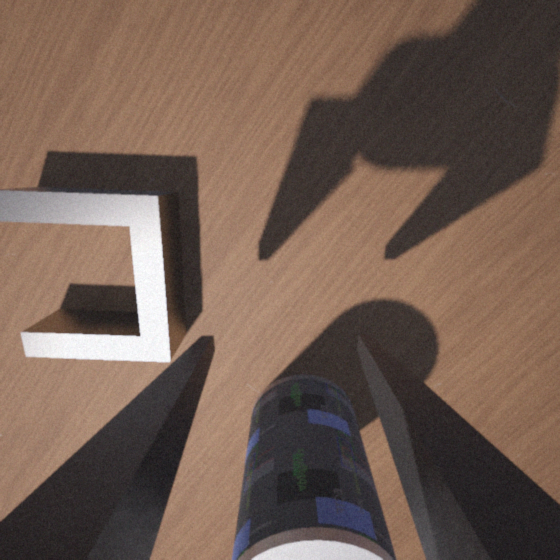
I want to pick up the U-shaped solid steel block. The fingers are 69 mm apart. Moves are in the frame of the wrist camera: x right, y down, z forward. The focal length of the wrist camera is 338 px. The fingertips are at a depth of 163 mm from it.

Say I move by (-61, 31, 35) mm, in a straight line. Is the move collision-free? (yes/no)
yes

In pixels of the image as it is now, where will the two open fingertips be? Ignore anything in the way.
(121, 383) and (239, 383)
